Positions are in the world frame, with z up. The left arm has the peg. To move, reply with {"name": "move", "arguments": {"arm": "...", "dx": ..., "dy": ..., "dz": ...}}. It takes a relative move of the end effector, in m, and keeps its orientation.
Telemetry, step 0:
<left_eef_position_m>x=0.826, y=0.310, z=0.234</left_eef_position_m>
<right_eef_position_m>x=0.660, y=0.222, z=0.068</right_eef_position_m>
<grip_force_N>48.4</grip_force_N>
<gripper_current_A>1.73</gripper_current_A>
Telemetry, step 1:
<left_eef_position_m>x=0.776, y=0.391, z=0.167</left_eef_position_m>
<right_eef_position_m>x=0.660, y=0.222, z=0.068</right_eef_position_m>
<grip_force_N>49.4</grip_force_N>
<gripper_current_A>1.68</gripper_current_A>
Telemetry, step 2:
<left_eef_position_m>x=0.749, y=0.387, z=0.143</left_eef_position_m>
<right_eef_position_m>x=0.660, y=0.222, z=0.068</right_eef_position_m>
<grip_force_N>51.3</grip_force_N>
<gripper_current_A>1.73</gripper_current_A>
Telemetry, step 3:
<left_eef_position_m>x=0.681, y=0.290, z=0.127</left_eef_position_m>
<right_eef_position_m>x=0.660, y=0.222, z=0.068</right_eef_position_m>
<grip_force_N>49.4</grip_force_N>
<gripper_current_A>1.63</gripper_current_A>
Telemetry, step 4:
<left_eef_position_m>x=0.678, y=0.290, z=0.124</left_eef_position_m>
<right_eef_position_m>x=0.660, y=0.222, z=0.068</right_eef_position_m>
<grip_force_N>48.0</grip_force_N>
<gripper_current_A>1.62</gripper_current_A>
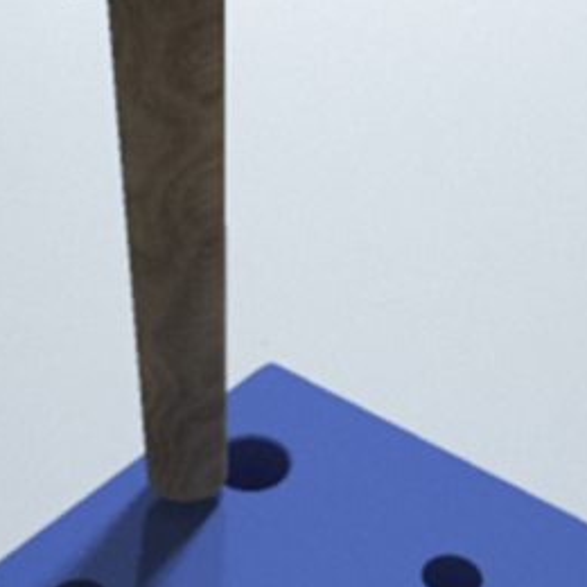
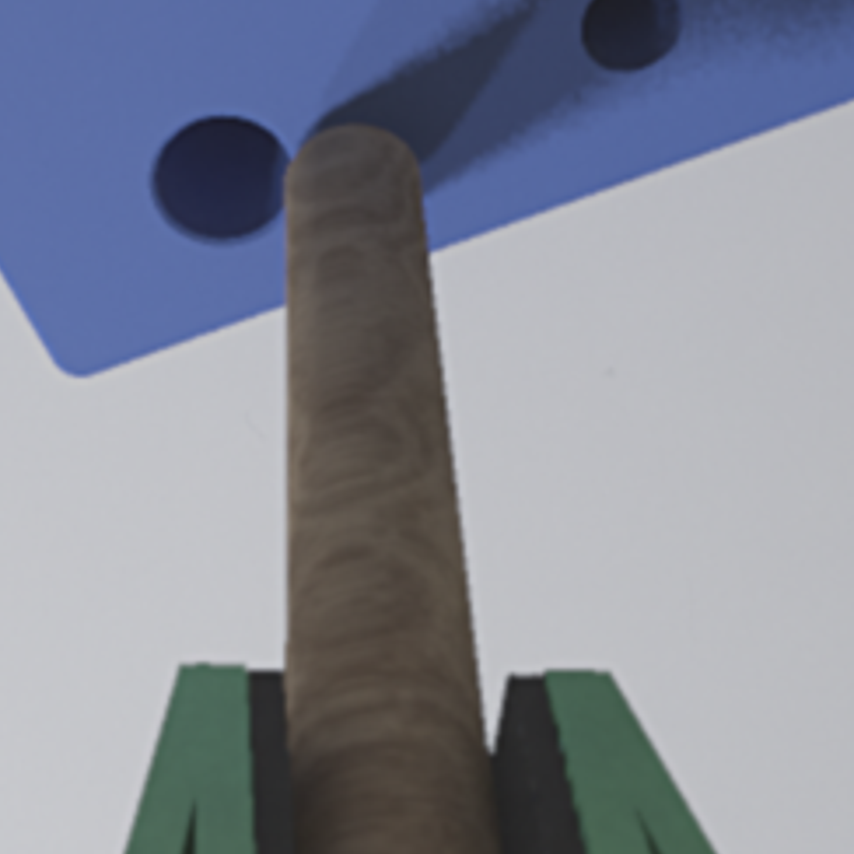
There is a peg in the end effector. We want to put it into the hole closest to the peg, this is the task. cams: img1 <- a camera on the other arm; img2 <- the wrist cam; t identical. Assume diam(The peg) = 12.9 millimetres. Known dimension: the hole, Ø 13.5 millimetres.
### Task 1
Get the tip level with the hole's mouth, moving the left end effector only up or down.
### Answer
{"name": "move", "arguments": {"arm": "left", "dx": 0.000, "dy": 0.000, "dz": -0.003}}
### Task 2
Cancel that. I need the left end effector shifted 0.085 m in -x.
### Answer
{"name": "move", "arguments": {"arm": "left", "dx": -0.085, "dy": 0.000, "dz": 0.000}}
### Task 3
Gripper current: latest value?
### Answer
1.62 A
